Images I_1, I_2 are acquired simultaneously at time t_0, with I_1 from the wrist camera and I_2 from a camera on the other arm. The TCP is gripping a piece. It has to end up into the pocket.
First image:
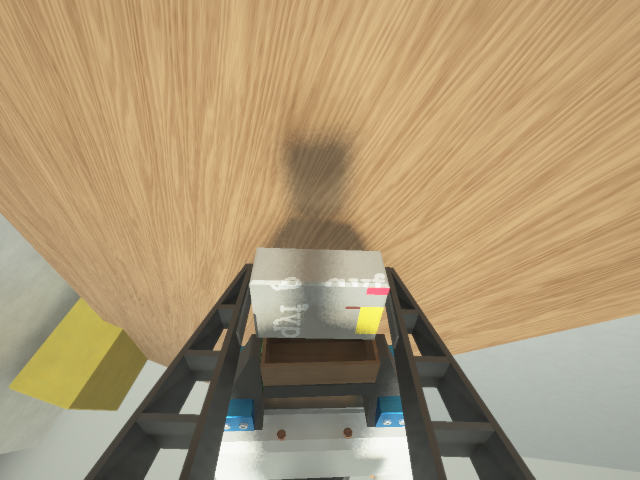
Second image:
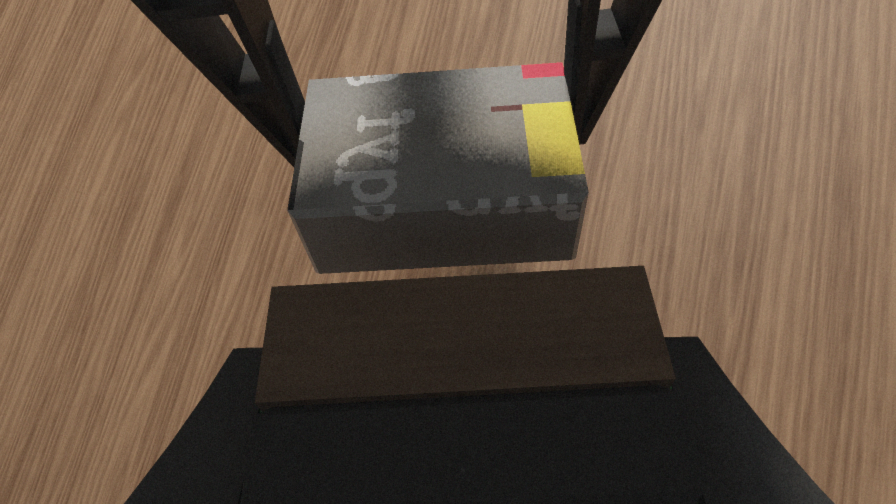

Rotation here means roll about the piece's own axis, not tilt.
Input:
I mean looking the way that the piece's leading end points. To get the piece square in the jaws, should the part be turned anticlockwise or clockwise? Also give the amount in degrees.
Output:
2° clockwise
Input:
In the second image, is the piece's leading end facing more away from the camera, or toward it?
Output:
Toward
